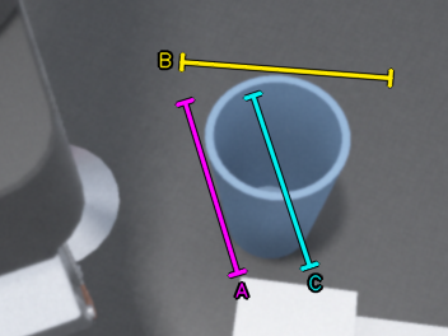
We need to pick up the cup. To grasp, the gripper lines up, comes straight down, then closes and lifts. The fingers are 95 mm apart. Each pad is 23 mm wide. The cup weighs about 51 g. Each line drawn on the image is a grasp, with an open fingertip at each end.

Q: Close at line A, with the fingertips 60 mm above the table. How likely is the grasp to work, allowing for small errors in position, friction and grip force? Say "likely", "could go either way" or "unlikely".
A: unlikely
